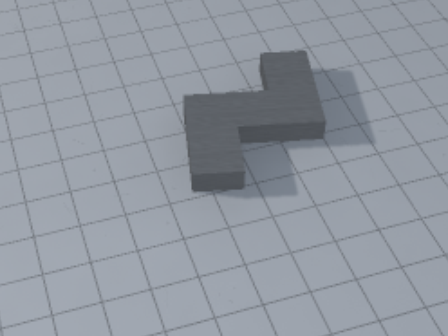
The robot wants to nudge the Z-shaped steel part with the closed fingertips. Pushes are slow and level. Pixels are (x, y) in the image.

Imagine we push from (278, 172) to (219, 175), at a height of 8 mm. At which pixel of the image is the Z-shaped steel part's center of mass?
(252, 116)

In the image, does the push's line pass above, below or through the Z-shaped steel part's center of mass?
Below it

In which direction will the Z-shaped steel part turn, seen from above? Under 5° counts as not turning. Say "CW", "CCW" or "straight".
CW
